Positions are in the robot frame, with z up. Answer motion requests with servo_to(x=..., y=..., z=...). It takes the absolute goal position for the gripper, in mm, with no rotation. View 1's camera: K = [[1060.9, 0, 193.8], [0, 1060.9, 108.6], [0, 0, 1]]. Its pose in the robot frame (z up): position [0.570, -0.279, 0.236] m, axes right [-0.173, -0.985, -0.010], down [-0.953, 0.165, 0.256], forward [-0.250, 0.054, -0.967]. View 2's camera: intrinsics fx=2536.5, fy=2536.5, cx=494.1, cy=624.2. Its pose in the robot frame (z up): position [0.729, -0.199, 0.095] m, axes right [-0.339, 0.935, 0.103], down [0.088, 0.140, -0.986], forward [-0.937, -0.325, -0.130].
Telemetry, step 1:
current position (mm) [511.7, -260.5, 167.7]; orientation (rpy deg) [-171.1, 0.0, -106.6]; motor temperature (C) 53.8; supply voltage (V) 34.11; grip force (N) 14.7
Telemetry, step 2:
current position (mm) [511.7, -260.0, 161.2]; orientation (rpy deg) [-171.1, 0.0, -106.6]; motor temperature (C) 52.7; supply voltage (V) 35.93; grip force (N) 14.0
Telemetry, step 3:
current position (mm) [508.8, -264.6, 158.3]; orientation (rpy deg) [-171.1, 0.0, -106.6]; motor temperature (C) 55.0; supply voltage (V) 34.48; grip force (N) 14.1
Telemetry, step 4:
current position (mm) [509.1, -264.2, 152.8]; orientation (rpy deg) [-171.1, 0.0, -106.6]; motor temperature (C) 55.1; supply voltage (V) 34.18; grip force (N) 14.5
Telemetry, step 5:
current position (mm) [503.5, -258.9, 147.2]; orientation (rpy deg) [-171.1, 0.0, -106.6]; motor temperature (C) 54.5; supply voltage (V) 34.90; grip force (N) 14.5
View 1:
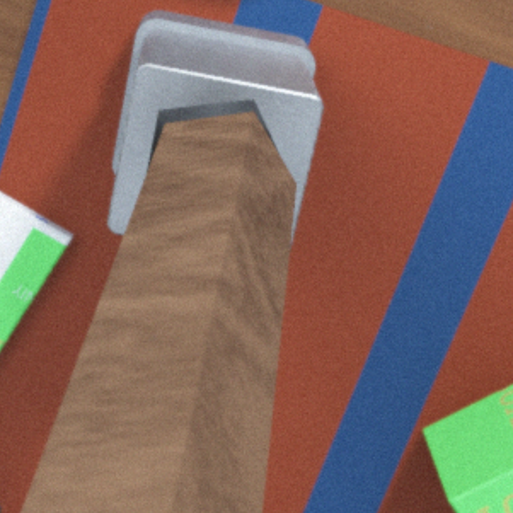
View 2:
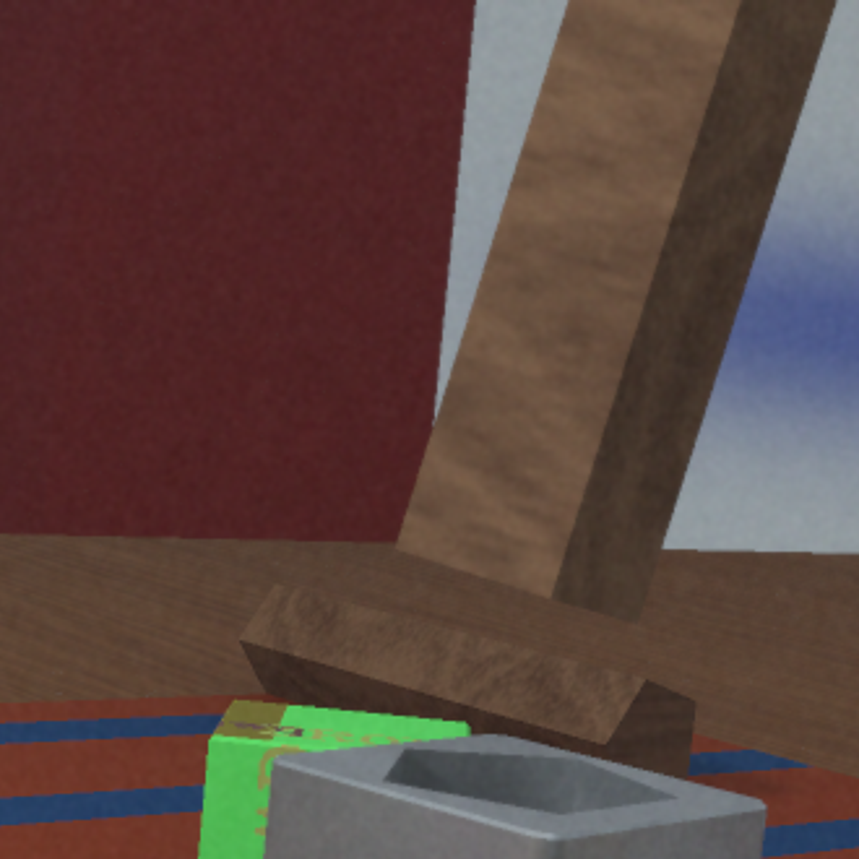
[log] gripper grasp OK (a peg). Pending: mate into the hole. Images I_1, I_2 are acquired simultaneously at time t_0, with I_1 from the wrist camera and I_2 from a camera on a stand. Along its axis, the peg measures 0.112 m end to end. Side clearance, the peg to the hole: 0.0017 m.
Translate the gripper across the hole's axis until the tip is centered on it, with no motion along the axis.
servo_to(x=498.7, y=-256.9, z=147.2)

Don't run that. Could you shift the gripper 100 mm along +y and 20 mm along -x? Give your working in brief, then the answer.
Now at [503.5, -258.9, 147.2]
Move by [-20.0, 100.0, 0.0]
x: 503.5 - 20.0 = 483.5
y: -258.9 + 100.0 = -158.9
z: 147.2 + 0.0 = 147.2
Answer: servo_to(x=483.5, y=-158.9, z=147.2)
